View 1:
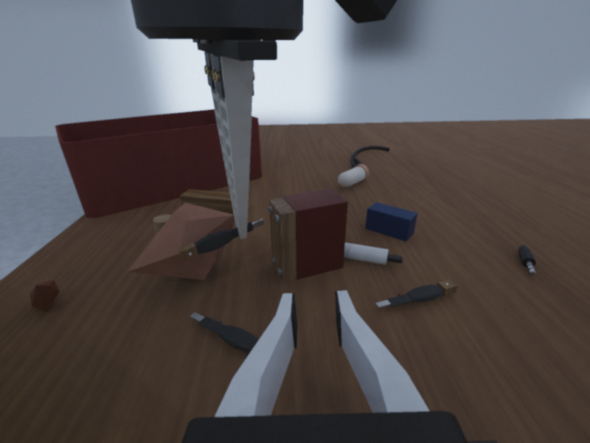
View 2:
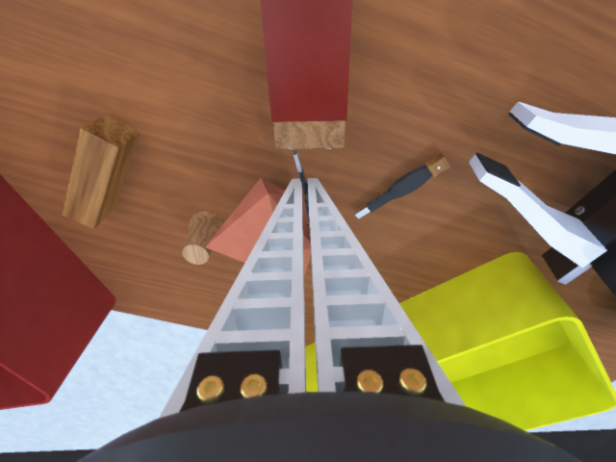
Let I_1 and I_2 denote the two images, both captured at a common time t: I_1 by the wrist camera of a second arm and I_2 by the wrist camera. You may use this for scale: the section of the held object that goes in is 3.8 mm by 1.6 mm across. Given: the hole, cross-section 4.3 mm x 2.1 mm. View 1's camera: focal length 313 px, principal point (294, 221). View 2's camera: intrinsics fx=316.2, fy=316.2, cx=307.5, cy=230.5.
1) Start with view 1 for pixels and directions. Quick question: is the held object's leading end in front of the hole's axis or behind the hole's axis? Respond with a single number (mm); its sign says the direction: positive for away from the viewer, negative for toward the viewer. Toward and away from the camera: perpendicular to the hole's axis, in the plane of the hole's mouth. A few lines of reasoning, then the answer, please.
View 1: tip at (263, 221), hole at (275, 220)
View 2: tip at (295, 152), hole at (312, 139)
Let g be the gap along the axis, d the offset away from view 1's camera, and s the offset downward in view 1
s ≈ -0.7 mm
In view 1 it looks 8.3 mm out along the axis: 0.97 g + 0.26 d = 8.3
In view 2 it looks -7.0 mm across the axis (right is positive): -0.87 d + 0.49 s = -7.0
Solving: g = 6.5 mm, d = 7.7 mm
Answer: 7.7
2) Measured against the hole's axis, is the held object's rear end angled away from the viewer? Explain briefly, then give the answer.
If it were straight, the held object would be seen about 77° from end-on
It's seen about 70° from end-on
Its rear end leans 77 - 70 = 7° toward the viewer, so its tip points away from the viewer
Answer: No
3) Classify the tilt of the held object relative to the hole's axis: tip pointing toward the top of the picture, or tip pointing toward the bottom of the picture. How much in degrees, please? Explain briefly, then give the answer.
Tip at (263, 221)
50 mm back along its center line: (192, 250)
If it were straight, that would be at (187, 235)
The difference has a component of 15.4 px toward the bottom of the picture
At about 1.6 px/mm, that's 15.4 / 1.6 = 9.6 mm
Its rear end leans asin(9.6 / 50) = 11° that way, so its tip points toward the top of the picture
Answer: 11 degrees up
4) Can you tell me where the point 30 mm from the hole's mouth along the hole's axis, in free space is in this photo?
(230, 228)
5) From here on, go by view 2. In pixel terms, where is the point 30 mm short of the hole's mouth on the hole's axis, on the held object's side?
(313, 205)
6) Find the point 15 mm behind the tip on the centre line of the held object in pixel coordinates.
(303, 182)
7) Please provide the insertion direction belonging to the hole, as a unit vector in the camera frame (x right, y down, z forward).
[-0.03, -0.81, -0.59]
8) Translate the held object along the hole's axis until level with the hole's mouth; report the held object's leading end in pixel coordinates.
(294, 136)
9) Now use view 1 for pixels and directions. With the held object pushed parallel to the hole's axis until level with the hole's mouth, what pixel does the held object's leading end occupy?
(272, 219)
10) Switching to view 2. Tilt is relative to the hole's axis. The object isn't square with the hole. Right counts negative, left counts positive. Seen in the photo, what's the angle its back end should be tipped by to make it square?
12°
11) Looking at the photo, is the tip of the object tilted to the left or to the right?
To the left.
